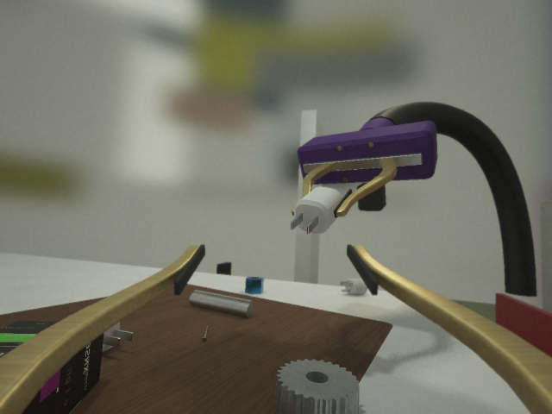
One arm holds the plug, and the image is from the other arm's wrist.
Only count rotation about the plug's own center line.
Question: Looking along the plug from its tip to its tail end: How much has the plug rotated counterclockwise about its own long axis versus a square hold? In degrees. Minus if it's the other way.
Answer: -11

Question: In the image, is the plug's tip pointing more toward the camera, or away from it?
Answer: toward

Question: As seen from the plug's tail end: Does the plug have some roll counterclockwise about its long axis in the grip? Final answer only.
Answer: yes
